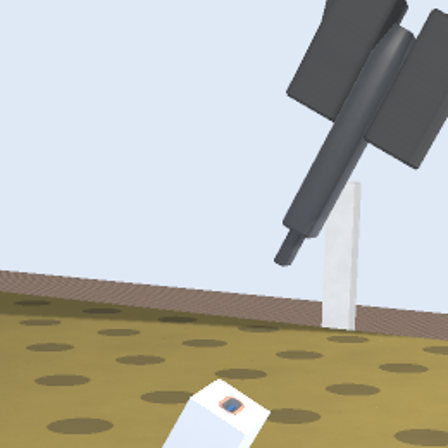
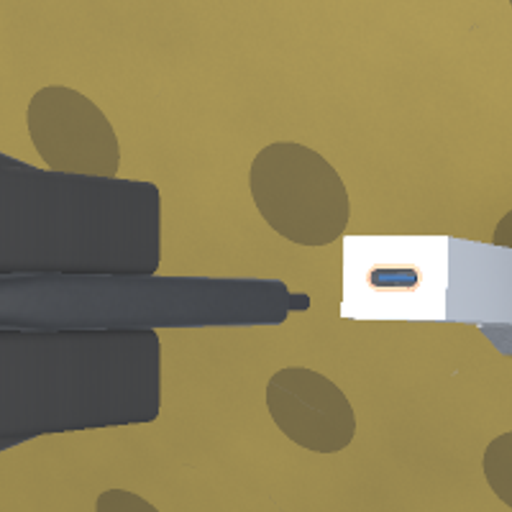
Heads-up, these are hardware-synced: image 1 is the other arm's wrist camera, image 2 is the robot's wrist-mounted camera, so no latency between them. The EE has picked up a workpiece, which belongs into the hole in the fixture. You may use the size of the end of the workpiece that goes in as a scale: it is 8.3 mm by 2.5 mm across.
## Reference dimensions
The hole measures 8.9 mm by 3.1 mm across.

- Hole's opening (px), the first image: x=232, y=405
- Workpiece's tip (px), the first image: x=281, y=263
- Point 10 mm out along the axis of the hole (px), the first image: x=255, y=365
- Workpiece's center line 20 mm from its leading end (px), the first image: x=332, y=168
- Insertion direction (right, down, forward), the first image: [-0.49, 0.78, 0.38]
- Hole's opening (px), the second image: x=394, y=277
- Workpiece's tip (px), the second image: x=286, y=302
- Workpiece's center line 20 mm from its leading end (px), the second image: x=170, y=302
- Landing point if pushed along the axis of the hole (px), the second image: x=410, y=309
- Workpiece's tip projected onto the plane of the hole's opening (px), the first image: x=206, y=395
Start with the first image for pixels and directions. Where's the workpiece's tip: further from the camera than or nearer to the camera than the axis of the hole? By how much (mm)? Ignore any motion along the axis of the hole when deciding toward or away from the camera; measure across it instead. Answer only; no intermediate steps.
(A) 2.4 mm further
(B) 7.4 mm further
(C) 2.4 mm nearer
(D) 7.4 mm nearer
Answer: C
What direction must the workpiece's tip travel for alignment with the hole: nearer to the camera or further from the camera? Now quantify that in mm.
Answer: 2.4 mm further
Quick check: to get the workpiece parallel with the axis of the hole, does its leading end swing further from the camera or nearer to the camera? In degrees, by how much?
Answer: 4 degrees further
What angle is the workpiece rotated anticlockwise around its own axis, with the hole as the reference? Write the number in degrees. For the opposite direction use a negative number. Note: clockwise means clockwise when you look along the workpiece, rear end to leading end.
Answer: 1
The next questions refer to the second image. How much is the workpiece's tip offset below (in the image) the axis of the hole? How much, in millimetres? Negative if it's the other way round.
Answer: 4.9
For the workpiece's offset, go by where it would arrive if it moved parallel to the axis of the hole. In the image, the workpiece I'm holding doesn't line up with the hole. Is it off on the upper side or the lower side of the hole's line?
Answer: lower
